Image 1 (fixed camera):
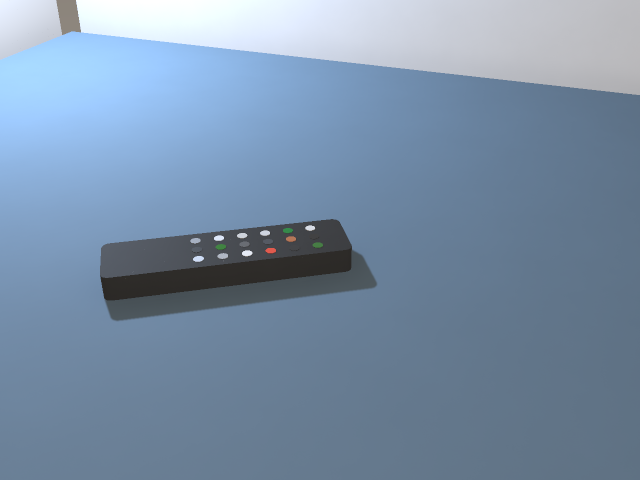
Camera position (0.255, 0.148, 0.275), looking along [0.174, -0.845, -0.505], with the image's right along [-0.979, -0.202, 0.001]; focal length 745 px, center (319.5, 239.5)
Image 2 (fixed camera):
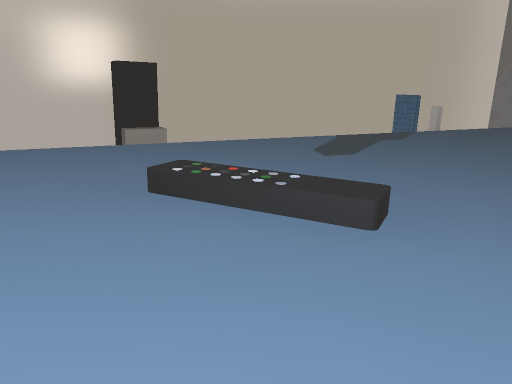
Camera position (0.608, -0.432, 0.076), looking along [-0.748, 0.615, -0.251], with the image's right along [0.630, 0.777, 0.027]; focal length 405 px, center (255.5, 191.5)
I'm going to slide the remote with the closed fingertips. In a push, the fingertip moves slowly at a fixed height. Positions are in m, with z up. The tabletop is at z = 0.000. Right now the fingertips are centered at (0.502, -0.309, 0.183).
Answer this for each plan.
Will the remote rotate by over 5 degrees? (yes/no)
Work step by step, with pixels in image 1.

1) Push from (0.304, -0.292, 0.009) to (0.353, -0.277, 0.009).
Center of mass: (227, 257)
Path: (378, 249) to (305, 252)
Looking along the push, its line passes 0.001 m right of the center of mass.
That leaves almost no lever to turn it.
Answer: no
